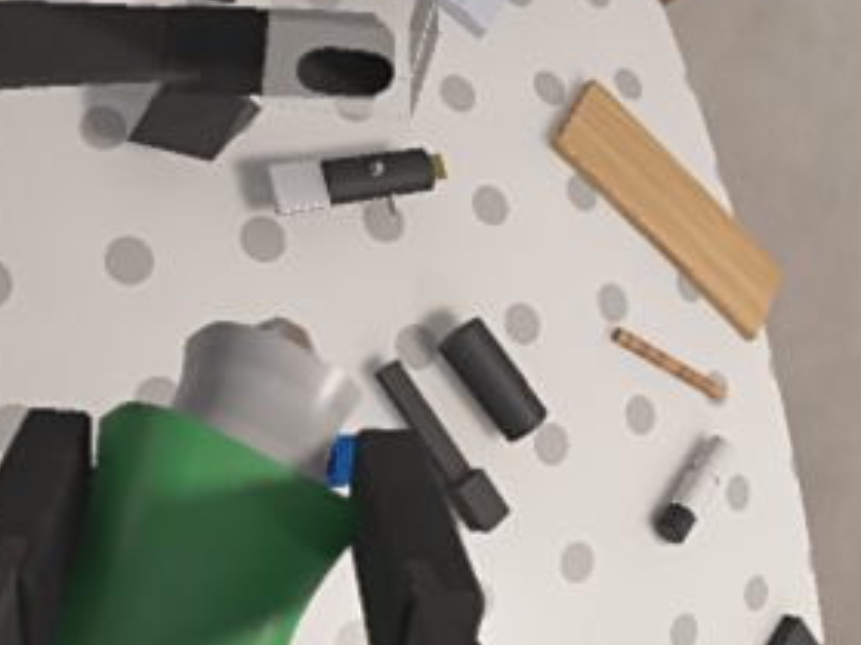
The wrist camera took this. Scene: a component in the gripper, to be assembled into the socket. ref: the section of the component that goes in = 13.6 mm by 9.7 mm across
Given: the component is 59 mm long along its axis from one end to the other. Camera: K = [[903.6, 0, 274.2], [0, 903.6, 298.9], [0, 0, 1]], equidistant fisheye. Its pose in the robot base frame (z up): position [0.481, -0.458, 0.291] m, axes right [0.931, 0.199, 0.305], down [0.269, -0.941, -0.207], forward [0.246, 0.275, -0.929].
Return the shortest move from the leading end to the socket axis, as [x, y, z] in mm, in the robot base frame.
[3.9, 1.9, 7.6]
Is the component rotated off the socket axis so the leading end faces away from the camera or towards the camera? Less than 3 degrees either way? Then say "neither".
neither
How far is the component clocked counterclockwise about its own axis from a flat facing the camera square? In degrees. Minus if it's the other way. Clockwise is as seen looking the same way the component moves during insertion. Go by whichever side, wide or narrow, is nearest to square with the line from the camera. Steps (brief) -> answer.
Across its leading end, its midline runs from (272, 317) to (306, 337)
Square to the camera, that would run from (271, 320) to (308, 335)
So it's rolled about 18° clockwise
=> -18
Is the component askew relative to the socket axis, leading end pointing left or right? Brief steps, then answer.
Leading end at (289, 327)
30 mm back along its center line: (209, 525)
If it were straight, that would be at (276, 540)
The difference has a component of 66.9 px left
At about 7.85 px/mm, that's 66.9 / 7.85 = 8.5 mm
Its tail end leans asin(8.5 / 30) = 16° that way, so its leading end points right
=> Right
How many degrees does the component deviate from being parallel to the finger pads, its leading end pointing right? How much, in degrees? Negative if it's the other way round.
18
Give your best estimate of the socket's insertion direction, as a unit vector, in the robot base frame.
[-0.07, 0.98, -0.21]
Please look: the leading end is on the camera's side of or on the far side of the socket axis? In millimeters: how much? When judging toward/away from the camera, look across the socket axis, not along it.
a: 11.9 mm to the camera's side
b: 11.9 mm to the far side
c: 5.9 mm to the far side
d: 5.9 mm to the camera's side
c
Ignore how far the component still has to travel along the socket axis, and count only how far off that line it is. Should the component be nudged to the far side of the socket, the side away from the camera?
No
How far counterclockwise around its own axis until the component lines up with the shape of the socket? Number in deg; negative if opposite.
23
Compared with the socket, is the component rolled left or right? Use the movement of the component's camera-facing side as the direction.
Right
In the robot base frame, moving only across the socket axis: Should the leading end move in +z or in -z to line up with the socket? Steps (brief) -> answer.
Move right ≈ 6.5 mm, along [0.93, 0.14, 0.34]
Move away from the camera ≈ -5.9 mm, along [0.36, -0.17, -0.92]
z: 6.5 × 0.34 + -5.9 × -0.92 = 7.6 mm
=> +z
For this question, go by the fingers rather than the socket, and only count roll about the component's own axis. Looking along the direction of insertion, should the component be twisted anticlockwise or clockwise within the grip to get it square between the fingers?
anticlockwise
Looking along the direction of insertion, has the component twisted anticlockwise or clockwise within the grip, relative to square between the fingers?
clockwise
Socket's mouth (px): (345, 73)
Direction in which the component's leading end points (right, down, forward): [0.34, -0.83, 0.44]
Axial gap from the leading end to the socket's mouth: 41.5 mm
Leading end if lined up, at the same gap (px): (338, 311)
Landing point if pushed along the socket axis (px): (303, 94)
